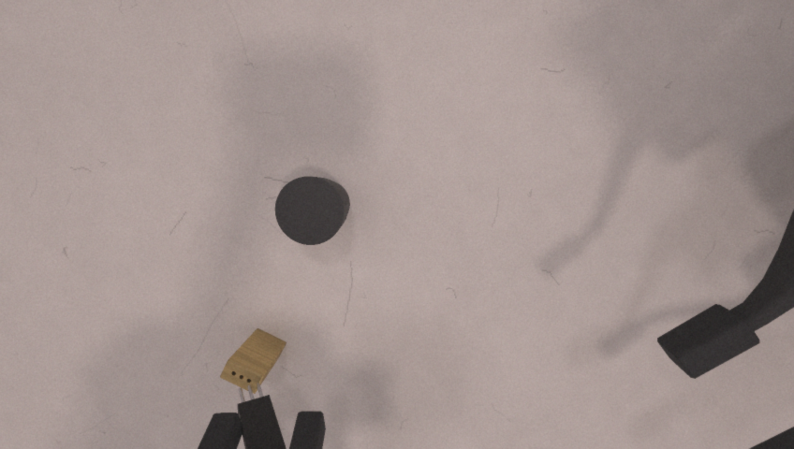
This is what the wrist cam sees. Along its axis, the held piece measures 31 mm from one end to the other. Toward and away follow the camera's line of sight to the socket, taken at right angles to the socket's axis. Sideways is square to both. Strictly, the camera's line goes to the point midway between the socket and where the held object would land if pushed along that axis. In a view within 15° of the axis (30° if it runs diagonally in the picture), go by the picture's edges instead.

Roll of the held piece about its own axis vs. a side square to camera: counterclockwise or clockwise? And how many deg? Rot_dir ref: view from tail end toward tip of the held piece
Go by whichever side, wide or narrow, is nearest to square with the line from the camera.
Clockwise, 10°
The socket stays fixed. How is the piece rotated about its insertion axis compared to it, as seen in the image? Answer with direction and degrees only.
counterclockwise 23 degrees
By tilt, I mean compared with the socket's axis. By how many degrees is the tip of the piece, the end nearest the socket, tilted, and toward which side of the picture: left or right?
33° to the left
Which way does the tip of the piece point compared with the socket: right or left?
Left
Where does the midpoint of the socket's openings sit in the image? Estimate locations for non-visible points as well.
(241, 377)
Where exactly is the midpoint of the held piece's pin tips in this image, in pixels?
(249, 386)
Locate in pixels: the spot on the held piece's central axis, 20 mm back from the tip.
(263, 440)
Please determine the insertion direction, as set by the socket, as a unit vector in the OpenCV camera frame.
[0.02, -0.15, 0.99]
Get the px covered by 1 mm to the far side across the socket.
3.0
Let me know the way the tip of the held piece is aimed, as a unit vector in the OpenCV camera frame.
[-0.49, -0.36, 0.79]
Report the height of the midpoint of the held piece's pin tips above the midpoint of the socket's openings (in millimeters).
1.8 mm
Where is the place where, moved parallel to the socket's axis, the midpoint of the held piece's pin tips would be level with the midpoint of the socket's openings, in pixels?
(251, 383)
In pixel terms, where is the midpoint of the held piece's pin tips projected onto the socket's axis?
(238, 380)
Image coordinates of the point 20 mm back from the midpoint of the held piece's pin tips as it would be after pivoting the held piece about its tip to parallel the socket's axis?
(216, 432)
